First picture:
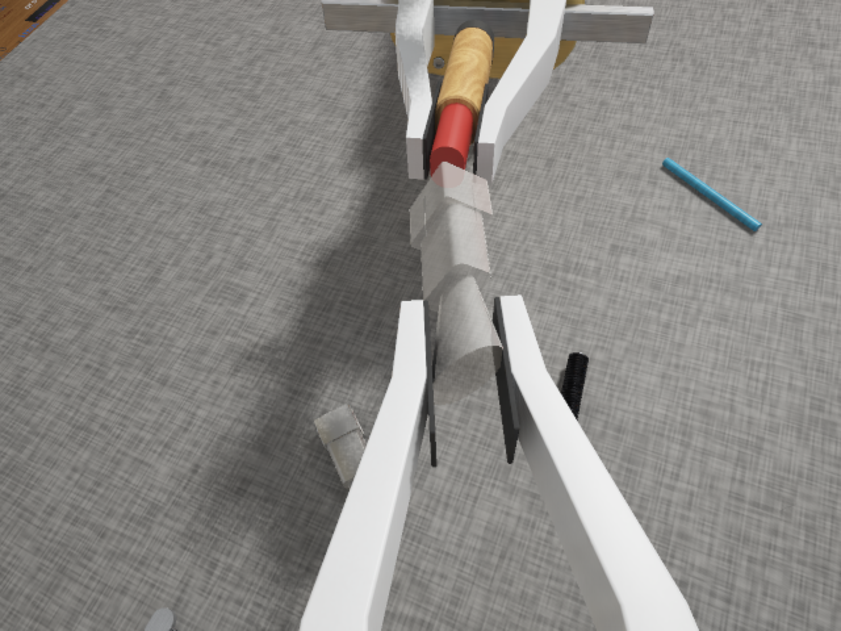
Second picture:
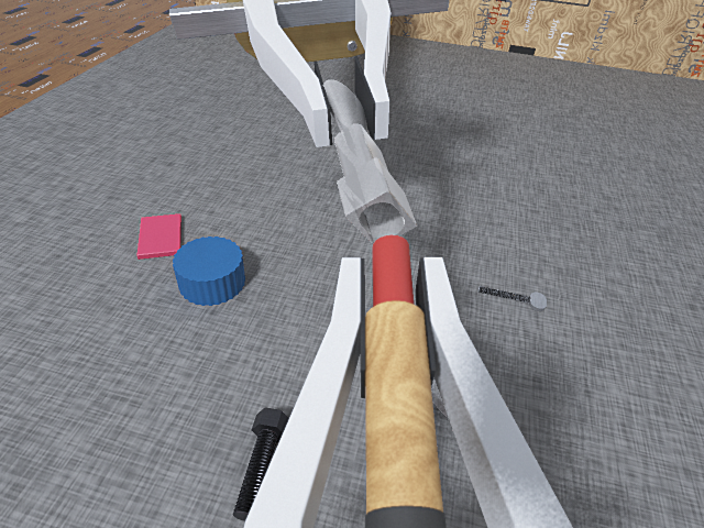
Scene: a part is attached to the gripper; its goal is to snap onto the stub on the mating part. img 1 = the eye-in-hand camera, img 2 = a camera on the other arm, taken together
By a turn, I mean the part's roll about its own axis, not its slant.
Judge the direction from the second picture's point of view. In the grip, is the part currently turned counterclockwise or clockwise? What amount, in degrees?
counterclockwise, 31°
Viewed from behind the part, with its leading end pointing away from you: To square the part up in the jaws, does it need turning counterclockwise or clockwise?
counterclockwise
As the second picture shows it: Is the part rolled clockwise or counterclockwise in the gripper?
counterclockwise
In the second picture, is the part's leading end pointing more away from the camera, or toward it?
toward
